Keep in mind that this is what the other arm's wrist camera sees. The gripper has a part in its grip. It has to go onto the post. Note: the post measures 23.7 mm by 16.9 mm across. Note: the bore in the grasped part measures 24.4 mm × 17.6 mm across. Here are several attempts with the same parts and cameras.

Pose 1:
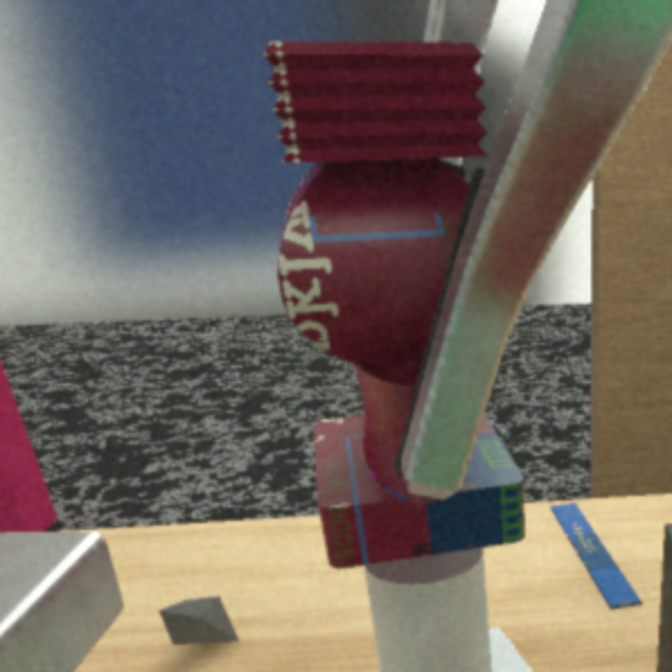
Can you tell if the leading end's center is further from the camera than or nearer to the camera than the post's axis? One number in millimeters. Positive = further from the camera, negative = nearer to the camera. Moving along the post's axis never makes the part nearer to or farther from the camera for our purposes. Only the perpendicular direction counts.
0
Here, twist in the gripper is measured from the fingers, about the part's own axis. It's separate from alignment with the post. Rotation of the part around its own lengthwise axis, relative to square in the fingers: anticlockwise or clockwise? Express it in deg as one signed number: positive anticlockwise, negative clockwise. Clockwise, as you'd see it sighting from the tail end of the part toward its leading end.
0
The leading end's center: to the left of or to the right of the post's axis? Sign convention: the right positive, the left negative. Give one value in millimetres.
0
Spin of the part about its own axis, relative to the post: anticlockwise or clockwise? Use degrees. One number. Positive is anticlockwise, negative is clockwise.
0
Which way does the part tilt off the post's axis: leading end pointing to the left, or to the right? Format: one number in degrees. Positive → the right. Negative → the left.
0
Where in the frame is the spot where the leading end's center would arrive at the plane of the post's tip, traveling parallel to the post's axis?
(420, 542)

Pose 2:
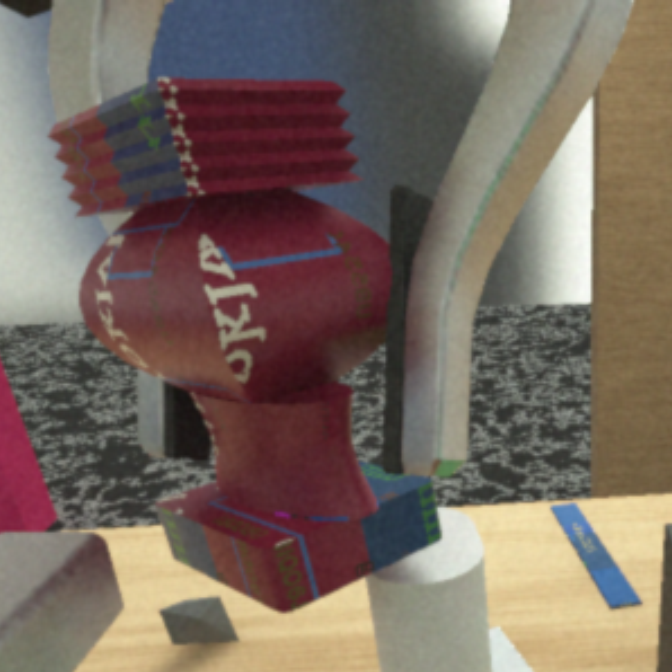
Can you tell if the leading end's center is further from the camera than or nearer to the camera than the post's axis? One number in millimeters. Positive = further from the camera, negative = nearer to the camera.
-1
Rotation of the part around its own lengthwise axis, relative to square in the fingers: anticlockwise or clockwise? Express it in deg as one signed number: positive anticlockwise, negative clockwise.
-15
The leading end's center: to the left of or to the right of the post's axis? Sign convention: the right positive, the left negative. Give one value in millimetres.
-16
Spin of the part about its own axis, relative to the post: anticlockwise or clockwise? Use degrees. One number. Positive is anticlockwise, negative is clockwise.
32
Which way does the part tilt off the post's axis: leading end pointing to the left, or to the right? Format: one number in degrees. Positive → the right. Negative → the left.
4
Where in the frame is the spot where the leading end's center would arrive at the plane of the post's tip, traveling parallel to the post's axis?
(308, 561)

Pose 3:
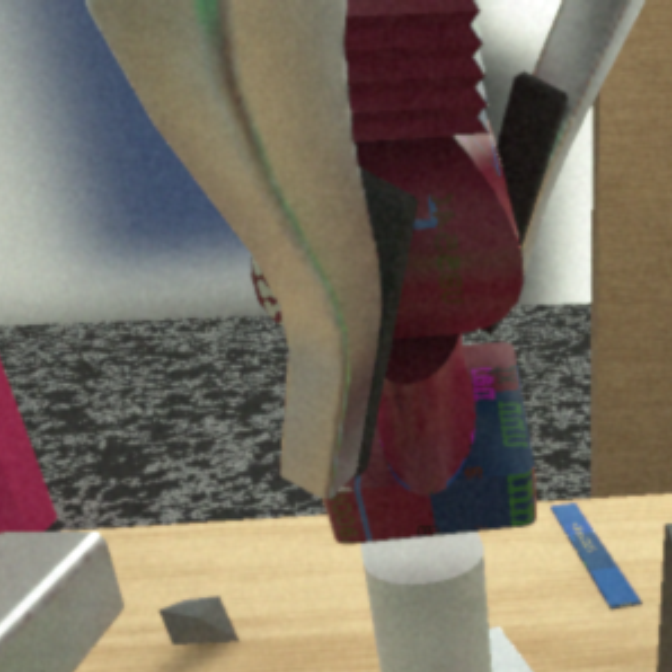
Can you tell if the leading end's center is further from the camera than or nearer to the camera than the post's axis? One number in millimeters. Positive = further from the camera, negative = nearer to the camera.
-1
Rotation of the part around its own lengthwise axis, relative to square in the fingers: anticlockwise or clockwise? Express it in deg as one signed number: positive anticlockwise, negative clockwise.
29
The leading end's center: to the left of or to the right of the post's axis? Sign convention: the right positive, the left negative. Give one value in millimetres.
3
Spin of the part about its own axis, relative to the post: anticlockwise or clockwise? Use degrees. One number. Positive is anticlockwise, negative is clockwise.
-9
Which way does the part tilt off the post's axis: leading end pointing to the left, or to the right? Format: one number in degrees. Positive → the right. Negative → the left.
3
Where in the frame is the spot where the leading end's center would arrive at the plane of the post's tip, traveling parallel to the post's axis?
(443, 544)
